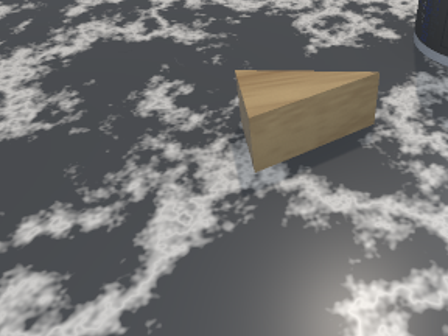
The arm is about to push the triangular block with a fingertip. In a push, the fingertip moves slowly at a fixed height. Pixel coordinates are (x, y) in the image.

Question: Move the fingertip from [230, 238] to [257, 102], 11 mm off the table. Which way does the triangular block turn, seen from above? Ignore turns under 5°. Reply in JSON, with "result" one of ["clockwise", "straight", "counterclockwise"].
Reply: {"result": "clockwise"}
